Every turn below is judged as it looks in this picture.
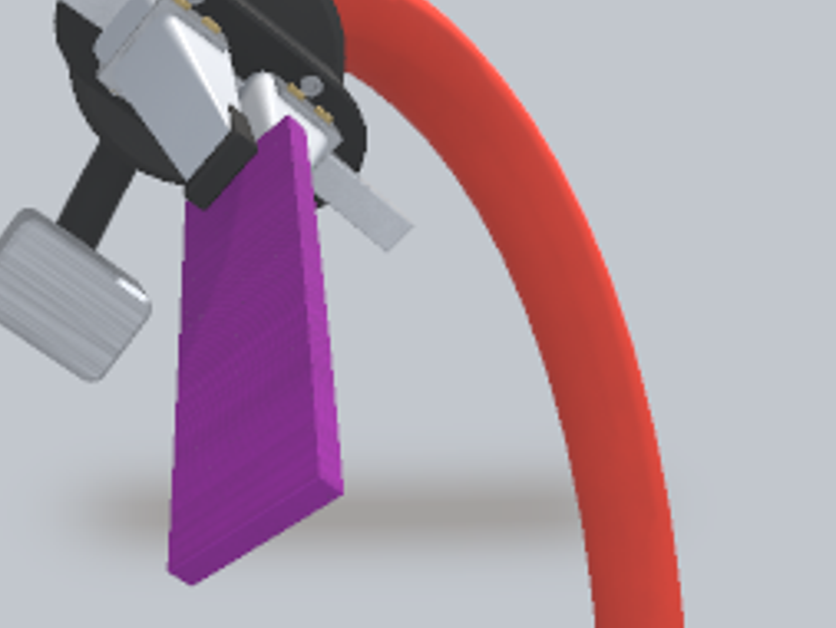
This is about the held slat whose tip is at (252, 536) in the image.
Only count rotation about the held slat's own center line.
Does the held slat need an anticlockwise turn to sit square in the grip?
Yes
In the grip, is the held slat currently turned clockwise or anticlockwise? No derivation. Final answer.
Clockwise
